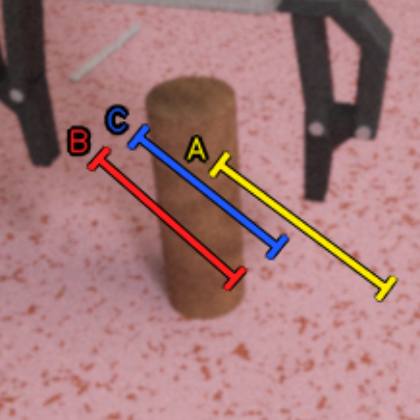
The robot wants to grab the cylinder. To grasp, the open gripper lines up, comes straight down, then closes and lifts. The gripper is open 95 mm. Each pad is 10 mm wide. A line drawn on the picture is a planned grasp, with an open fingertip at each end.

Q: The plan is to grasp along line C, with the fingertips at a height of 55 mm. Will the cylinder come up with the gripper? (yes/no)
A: yes
